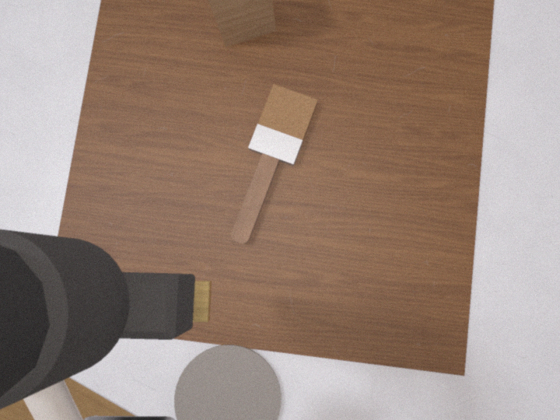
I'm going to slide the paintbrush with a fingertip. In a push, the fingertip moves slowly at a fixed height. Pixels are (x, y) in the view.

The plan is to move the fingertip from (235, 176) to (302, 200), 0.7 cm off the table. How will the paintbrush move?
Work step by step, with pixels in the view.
In the view, it goes mostly right.
The center of mass is at (273, 152).
The push's line passes below the center of mass.
Pushing right, below the center of mass, turns it counterclockwise.
Answer: It slides, and turns counterclockwise by about 40° (seen from above).
